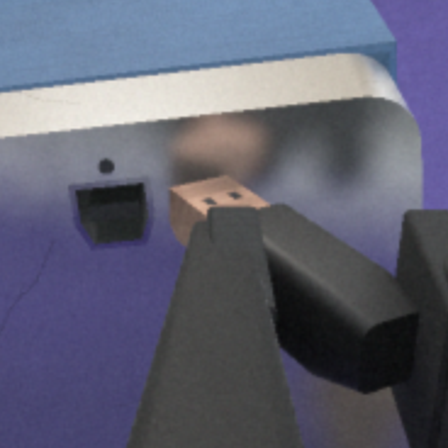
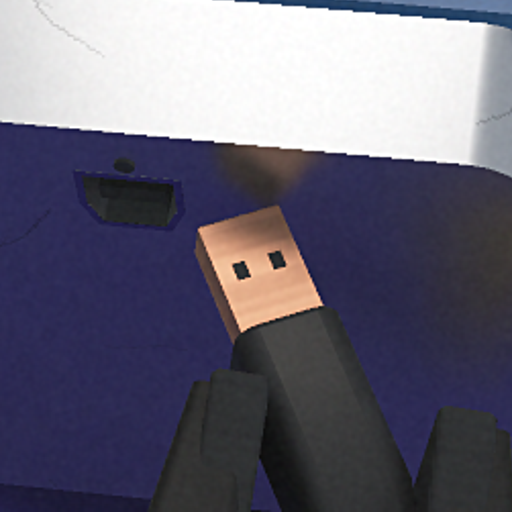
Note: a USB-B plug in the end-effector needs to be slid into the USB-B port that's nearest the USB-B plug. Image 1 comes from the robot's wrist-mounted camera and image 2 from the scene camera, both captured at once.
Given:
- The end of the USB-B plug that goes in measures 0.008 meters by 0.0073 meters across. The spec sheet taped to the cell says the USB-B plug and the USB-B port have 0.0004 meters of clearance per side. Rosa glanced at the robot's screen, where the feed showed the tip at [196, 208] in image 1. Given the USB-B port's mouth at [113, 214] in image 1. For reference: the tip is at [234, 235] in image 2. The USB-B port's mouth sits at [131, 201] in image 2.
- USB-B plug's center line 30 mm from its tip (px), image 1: [351, 324]
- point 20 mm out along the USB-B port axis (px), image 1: [106, 299]
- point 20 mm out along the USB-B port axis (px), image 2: [93, 390]
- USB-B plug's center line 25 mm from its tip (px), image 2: [333, 465]
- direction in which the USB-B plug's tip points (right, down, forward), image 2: [-0.38, -0.76, 0.52]
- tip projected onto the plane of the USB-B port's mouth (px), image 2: [239, 204]
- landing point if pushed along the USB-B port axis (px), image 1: [195, 195]
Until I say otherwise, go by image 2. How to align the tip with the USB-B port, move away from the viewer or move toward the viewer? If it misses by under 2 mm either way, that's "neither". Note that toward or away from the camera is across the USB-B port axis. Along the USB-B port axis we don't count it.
away
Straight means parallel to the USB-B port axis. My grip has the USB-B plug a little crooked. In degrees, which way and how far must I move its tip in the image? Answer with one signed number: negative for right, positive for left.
-29°
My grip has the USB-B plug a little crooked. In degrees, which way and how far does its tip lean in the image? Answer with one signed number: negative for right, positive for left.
29°
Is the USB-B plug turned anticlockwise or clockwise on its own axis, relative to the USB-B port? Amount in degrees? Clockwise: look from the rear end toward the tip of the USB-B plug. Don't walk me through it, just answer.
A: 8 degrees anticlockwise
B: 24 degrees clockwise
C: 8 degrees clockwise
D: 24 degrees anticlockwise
C
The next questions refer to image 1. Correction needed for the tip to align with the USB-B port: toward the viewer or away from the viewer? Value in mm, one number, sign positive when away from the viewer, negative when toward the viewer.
+3
